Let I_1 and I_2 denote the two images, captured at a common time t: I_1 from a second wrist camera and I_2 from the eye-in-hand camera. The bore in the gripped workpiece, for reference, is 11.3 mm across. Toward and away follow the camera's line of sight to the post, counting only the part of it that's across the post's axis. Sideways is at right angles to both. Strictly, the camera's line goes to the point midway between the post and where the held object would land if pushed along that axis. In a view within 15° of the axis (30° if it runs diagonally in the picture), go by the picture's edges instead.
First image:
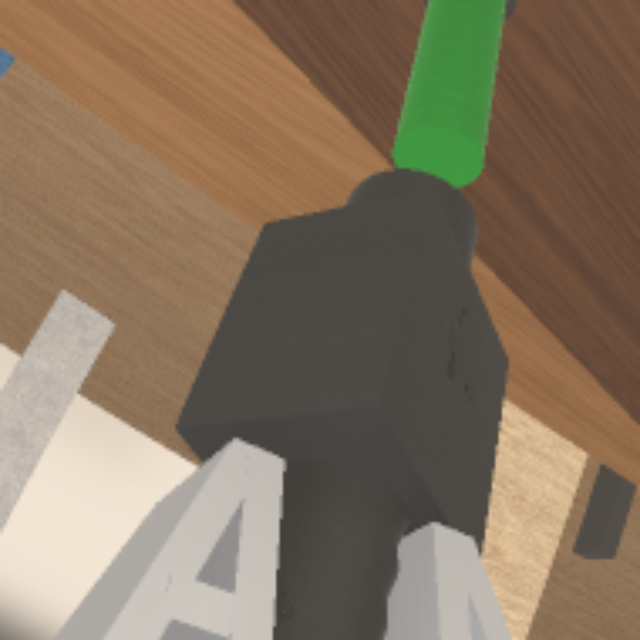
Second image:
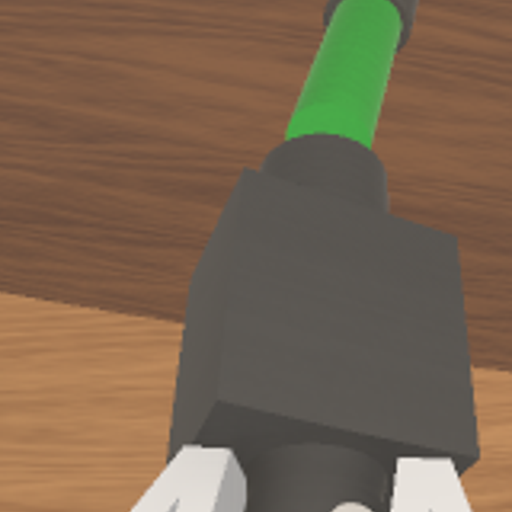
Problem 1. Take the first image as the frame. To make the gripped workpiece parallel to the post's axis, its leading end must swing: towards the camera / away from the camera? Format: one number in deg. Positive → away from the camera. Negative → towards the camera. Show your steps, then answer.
Leading end at (411, 222)
30 mm back along its center line: (354, 429)
If it were straight, that would be at (365, 461)
The difference has a component of 24.8 px towards the camera
At about 4.63 px/mm, that's 24.8 / 4.63 = 5.4 mm
Its rear end leans asin(5.4 / 30) = 10° that way, so its leading end points away from the camera
Answer: -10

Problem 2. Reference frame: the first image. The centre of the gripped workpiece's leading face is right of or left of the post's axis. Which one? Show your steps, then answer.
Leading end at (411, 222), post at (437, 158)
Gap along the axis ≈ 10.3 mm
Pushed straight on, it lands at (424, 157)
Its miss has a component of 13.6 px left
Scale that way ≈ 8.33 px/mm
Offset = 13.6 / 8.33 = 1.6 mm
Answer: left

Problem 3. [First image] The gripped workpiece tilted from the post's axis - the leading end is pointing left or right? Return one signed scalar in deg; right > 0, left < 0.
3

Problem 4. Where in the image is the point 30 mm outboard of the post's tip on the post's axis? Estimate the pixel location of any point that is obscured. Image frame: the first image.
(398, 372)

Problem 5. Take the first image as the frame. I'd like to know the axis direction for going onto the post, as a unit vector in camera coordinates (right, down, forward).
[0.11, -0.79, 0.61]

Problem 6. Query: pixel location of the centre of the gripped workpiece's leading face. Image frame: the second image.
(322, 181)

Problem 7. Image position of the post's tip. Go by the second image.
(328, 140)

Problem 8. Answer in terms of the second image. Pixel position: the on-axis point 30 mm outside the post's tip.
(278, 305)

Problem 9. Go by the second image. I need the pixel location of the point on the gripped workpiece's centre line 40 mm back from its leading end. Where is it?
(314, 493)

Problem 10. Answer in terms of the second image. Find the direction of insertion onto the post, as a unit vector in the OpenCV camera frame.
[0.04, -0.65, 0.76]

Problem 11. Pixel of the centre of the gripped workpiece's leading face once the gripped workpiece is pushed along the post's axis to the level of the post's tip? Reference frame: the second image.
(337, 133)
